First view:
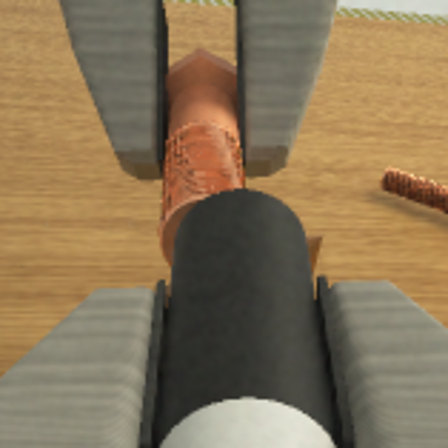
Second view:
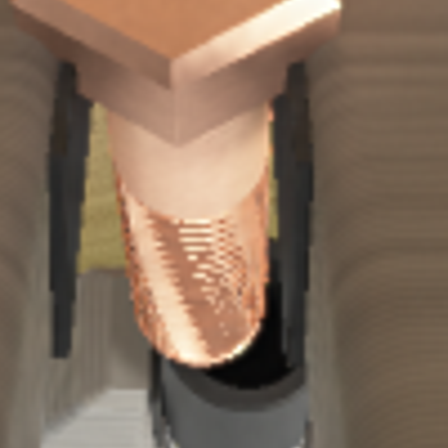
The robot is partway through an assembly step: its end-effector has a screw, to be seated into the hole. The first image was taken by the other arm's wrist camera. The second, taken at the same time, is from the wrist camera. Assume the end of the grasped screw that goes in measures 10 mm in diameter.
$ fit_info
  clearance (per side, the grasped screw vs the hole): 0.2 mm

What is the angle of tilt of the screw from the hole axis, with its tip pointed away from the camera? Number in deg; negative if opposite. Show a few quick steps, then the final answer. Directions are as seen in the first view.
Tip at (205, 240)
50 mm back along its center line: (202, 118)
If it were straight, that would be at (210, 88)
The difference has a component of 29.2 px farther from the camera
At about 6.5 px/mm, that's 29.2 / 6.5 = 4.5 mm
Its tail end leans asin(4.5 / 50) = 5° that way, so its tip points closer to the camera
Answer: -5
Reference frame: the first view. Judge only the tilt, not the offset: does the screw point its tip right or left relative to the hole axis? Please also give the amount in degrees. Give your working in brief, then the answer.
Tip at (205, 240)
50 mm back along its center line: (202, 118)
If it were straight, that would be at (210, 88)
The difference has a component of 7.6 px left
At about 6.87 px/mm, that's 7.6 / 6.87 = 1.1 mm
Its tail end leans asin(1.1 / 50) = 1° that way, so its tip points right
Answer: right, 1°
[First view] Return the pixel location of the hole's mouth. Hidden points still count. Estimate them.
(240, 248)
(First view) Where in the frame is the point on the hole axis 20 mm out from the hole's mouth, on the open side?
(238, 172)
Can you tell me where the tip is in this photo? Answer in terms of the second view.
(199, 301)
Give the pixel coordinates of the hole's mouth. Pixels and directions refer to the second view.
(246, 319)
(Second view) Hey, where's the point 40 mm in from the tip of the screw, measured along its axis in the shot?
(186, 77)
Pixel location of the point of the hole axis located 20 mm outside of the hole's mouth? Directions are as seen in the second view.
(255, 253)
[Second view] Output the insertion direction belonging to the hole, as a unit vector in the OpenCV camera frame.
[0.03, 0.48, 0.87]
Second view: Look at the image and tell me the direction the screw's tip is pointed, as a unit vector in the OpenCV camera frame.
[0.05, 0.56, 0.83]
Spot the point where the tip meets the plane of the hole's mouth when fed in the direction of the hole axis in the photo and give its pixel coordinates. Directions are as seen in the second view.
(199, 311)
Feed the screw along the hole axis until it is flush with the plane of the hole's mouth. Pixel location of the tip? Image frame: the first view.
(204, 254)
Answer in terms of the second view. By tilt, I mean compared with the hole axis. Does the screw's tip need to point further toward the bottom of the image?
No
